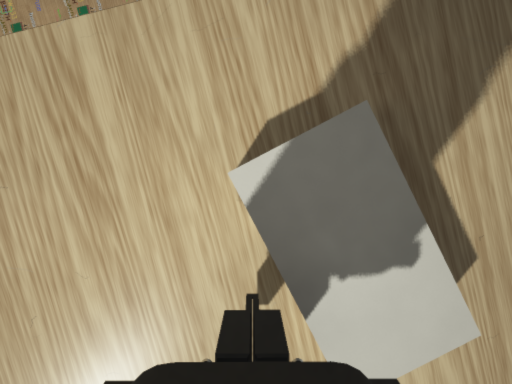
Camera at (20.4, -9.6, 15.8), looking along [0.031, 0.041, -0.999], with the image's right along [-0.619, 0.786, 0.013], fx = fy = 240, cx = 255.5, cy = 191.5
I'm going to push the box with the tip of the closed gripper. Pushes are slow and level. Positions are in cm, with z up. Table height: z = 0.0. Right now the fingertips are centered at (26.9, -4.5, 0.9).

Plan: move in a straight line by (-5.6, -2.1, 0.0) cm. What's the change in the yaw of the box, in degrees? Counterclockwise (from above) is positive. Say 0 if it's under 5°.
-21

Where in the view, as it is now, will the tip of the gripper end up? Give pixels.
(281, 220)
